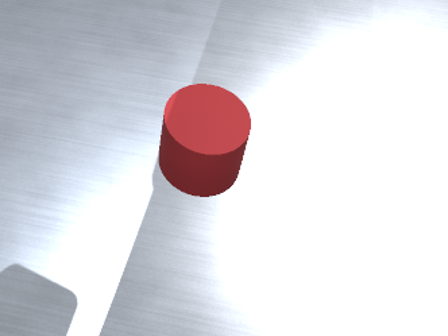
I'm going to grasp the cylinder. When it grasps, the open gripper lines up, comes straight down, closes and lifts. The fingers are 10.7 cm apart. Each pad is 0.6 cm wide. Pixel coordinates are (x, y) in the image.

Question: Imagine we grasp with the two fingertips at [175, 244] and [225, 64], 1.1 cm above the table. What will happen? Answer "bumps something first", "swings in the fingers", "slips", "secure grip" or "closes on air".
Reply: secure grip
